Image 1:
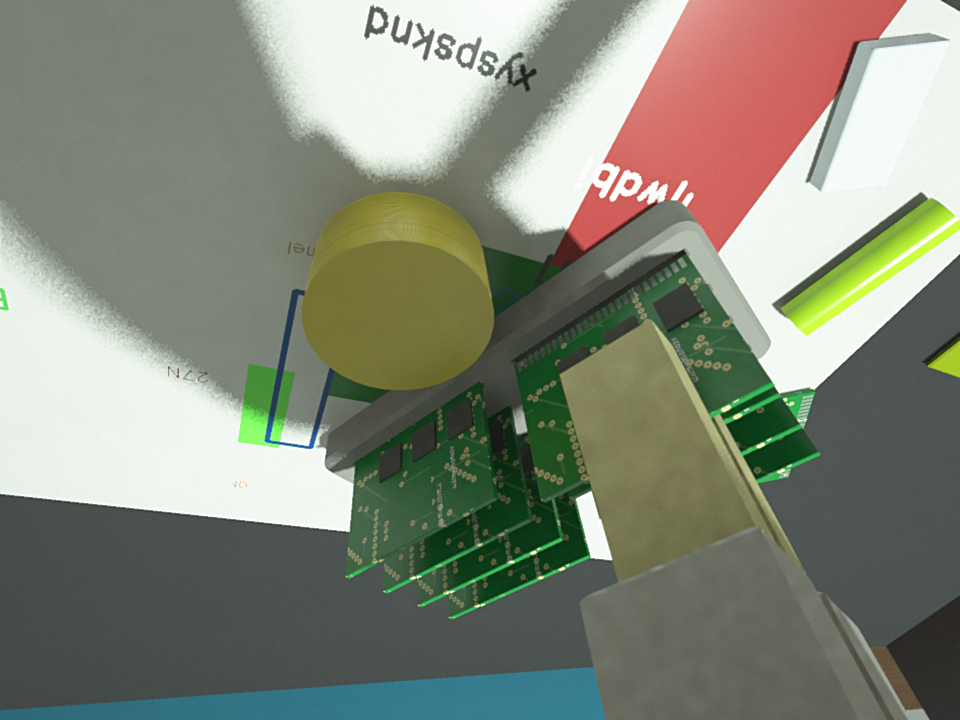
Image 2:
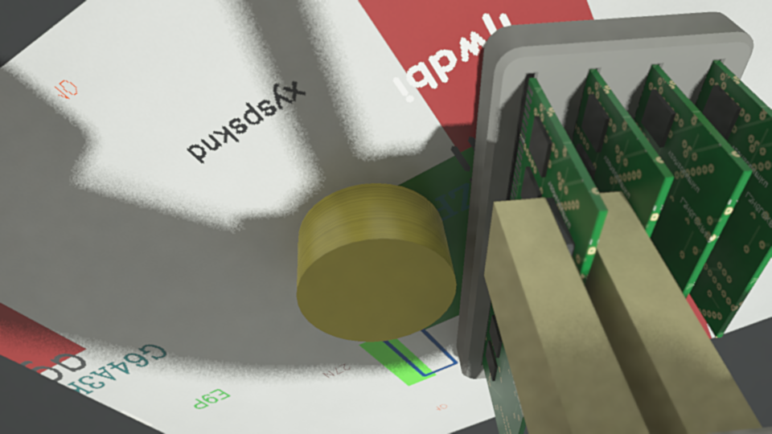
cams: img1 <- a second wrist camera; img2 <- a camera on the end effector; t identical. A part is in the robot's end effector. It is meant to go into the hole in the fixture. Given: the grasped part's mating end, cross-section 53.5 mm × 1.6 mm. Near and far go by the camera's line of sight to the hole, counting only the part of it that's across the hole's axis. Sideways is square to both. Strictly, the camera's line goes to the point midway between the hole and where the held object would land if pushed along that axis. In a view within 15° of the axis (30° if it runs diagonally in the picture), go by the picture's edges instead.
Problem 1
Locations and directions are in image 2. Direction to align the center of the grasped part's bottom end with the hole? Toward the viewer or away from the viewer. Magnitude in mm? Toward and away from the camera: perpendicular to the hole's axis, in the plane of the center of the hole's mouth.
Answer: 0.2 mm away
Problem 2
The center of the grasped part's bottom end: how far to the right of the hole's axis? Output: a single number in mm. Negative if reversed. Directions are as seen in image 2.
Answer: 0.0
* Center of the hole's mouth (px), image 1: (594, 311)
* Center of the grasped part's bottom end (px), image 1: (595, 314)
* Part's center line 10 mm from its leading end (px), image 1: (605, 338)
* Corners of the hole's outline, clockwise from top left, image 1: (512, 361), (683, 250), (686, 255), (517, 364)
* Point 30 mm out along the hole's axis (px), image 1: (625, 392)
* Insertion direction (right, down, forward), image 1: [-0.09, -0.68, 0.73]
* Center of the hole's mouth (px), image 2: (516, 167)
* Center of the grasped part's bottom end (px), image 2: (517, 170)
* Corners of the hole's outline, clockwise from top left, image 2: (526, 75), (535, 75), (508, 239), (501, 240)
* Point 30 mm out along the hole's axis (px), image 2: (550, 251)
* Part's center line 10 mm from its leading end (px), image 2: (527, 195)
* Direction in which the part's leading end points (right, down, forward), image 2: [-0.09, -0.68, 0.73]
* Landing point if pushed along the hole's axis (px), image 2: (516, 167)
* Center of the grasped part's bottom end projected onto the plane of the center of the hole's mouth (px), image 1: (594, 311)
